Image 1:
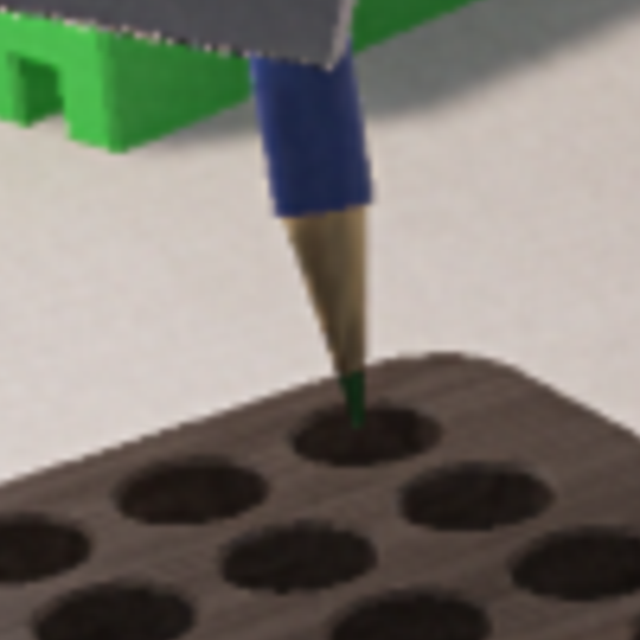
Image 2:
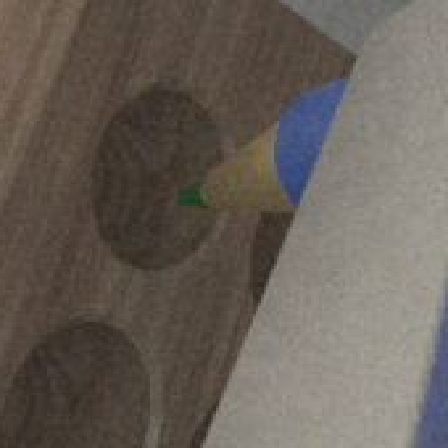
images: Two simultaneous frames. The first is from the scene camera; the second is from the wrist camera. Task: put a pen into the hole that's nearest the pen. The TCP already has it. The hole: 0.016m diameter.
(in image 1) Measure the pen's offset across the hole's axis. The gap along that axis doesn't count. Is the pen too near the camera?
Yes
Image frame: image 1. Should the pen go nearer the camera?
No
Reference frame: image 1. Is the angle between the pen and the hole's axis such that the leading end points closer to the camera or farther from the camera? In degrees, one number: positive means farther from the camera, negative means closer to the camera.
-17
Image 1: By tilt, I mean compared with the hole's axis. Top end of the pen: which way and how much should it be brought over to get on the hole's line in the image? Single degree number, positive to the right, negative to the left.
3°
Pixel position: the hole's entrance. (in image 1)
(367, 432)
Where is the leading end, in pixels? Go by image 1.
(359, 425)
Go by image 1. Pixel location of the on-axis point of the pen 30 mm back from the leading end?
(314, 142)
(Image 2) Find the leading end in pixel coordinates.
(181, 199)
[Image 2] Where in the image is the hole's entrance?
(168, 179)
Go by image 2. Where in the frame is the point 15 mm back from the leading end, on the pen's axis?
(275, 172)
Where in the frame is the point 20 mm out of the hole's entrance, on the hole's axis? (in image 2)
(338, 187)
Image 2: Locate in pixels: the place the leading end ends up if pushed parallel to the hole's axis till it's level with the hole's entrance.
(169, 198)
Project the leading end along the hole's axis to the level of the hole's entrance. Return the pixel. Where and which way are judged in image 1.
(360, 438)
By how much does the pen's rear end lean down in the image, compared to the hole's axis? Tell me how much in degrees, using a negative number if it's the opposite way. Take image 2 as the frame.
-10
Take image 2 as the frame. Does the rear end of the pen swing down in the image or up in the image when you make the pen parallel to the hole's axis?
down
